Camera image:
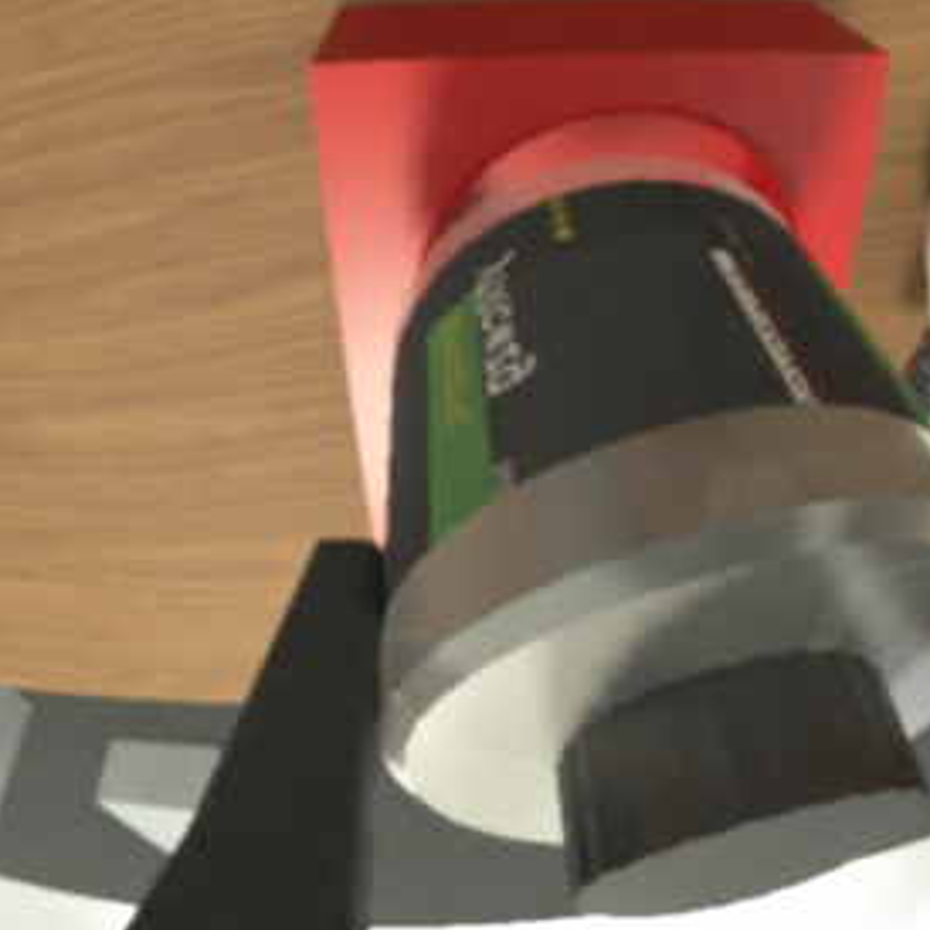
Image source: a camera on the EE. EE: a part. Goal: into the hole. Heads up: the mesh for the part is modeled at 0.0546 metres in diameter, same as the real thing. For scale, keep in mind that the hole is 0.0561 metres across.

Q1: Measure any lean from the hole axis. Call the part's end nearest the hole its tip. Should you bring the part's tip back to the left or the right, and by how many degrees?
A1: The right, 2.2°
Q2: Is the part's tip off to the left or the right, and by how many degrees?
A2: The left, 2.2°
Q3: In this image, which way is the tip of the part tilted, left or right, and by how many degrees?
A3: Left, 2.2 degrees
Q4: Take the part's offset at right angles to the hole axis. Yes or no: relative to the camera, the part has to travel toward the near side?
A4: No
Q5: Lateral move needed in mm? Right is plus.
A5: 3.7 mm
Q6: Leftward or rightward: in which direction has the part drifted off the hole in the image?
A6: Leftward
